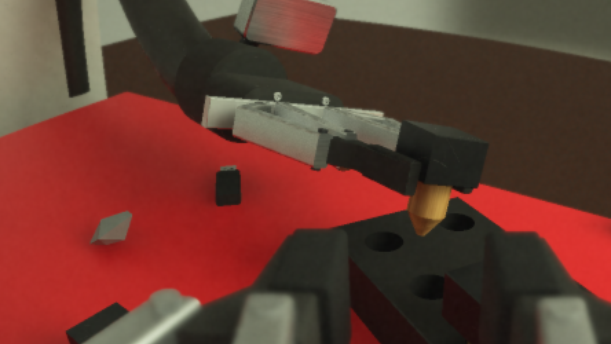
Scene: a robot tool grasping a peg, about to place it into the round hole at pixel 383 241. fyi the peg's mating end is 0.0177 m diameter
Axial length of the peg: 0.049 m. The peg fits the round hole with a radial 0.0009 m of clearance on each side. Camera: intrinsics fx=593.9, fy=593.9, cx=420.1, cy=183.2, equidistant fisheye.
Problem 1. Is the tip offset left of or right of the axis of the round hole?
Right
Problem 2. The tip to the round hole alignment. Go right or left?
Left
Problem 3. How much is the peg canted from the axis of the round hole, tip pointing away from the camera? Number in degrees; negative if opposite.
-12
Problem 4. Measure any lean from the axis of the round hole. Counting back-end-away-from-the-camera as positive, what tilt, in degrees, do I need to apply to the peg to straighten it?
-12 degrees
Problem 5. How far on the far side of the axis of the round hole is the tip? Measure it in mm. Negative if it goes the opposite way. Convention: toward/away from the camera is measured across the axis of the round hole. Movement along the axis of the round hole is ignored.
-18
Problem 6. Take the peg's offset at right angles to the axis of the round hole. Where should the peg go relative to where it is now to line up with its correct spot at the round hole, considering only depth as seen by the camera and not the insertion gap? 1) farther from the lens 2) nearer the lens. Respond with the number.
1
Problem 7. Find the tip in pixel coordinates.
(420,234)
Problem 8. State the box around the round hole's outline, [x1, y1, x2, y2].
[364, 231, 403, 251]
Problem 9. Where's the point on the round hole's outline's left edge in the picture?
(364,240)
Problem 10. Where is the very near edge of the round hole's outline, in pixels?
(383,251)
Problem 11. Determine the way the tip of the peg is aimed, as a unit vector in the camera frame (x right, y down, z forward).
[-0.22, 0.95, 0.22]
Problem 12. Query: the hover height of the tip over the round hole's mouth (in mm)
15
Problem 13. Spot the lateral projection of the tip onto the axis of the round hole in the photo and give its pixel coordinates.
(384,213)
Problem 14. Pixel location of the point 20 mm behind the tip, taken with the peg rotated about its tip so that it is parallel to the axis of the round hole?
(422,195)
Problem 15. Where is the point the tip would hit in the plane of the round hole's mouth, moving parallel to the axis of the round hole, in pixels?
(419,262)
